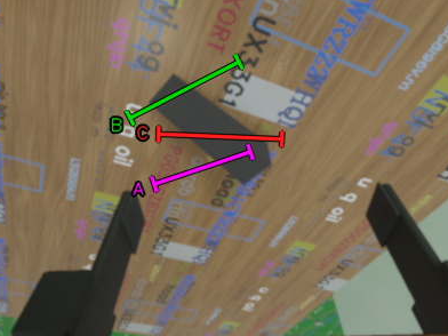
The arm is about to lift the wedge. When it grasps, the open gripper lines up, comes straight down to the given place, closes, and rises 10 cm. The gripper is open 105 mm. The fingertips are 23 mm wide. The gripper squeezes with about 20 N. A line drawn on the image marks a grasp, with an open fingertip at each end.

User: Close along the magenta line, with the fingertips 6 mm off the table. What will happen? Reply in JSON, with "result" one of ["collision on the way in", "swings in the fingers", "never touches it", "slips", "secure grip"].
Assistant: {"result": "collision on the way in"}
